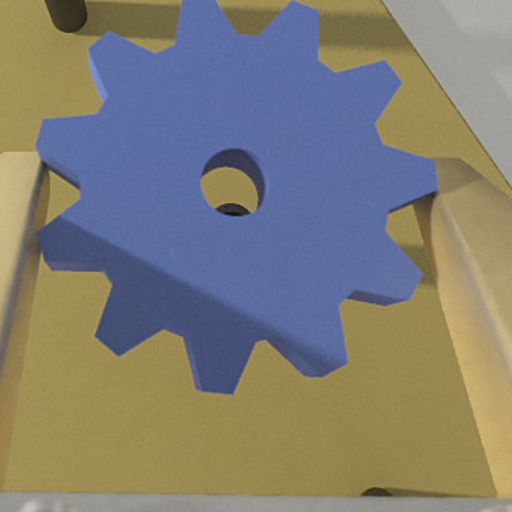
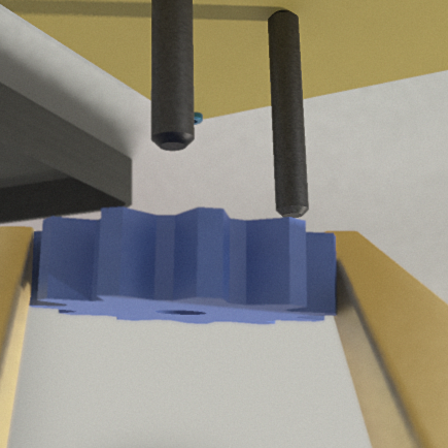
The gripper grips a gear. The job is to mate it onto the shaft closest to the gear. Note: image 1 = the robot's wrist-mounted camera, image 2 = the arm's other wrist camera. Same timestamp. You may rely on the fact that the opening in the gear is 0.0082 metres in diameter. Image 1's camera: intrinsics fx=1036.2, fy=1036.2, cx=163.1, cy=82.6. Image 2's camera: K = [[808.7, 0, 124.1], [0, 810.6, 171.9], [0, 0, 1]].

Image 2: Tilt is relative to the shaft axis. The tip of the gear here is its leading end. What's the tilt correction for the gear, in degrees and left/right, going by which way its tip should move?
2° left
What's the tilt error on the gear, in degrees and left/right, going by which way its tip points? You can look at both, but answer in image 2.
2° right
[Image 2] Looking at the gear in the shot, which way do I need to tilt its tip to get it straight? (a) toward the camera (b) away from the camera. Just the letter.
b
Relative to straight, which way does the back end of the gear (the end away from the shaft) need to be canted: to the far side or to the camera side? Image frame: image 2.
Camera side
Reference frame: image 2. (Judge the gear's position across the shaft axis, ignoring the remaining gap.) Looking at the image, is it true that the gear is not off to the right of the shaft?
No
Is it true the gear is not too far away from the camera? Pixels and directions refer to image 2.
No
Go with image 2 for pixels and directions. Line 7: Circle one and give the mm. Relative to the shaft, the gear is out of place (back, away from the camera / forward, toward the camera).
Back, away from the camera, 2.5 mm
